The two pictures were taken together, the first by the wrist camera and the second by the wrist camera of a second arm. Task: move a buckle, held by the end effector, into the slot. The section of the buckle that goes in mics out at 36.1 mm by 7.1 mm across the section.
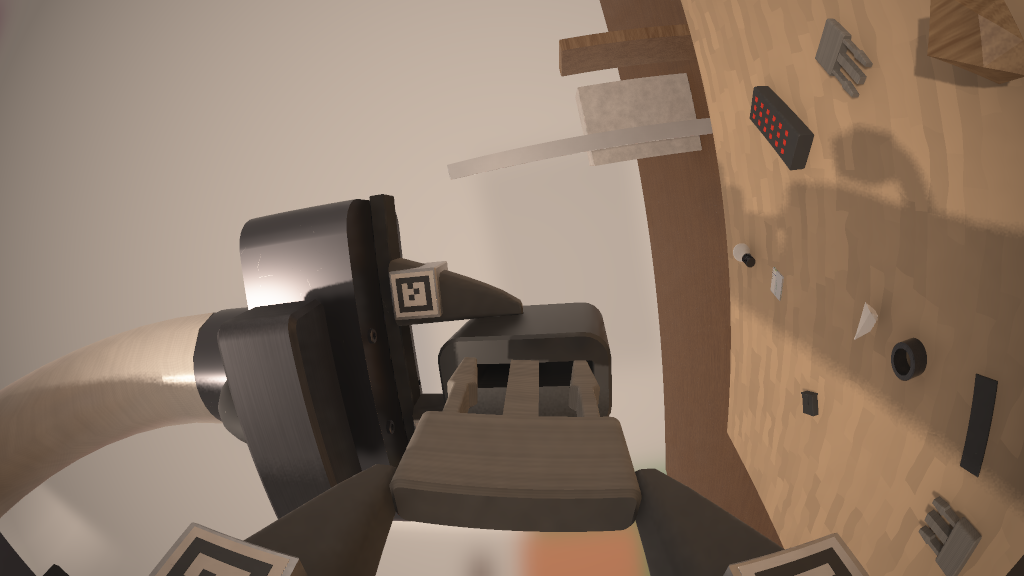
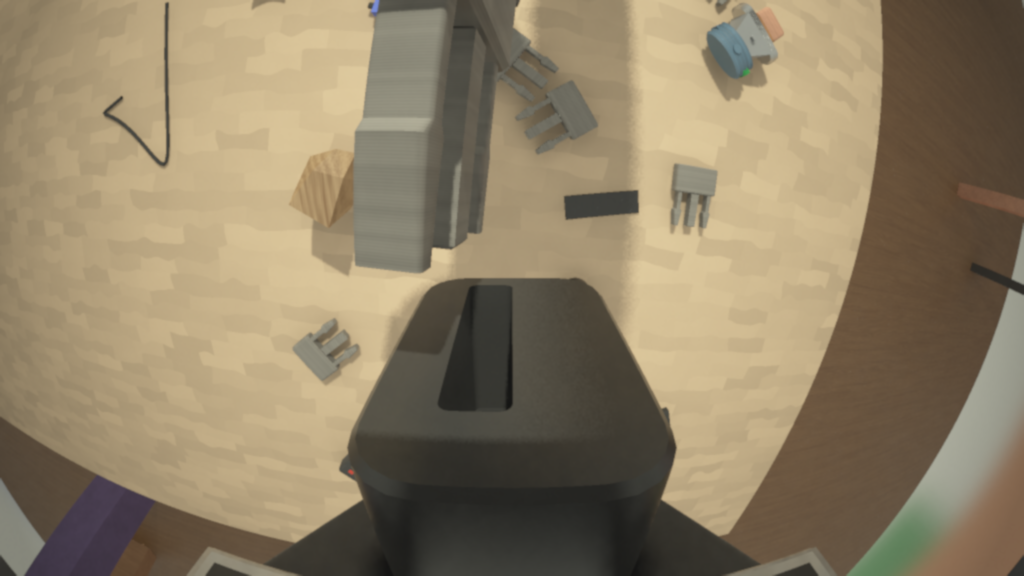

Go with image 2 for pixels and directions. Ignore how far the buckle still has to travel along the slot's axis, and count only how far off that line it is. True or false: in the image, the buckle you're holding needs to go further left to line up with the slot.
False
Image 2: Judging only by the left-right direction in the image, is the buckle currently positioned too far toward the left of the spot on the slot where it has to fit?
Yes
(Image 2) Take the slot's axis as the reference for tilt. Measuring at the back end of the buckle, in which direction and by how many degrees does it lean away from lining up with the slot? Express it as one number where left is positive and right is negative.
-6°
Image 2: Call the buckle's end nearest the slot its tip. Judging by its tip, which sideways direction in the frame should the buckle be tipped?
Right
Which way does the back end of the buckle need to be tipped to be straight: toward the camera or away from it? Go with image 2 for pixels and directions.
The back end needs to be tipped toward the camera.
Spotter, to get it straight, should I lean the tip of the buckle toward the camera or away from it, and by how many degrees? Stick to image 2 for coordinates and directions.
Away from the camera, 4°
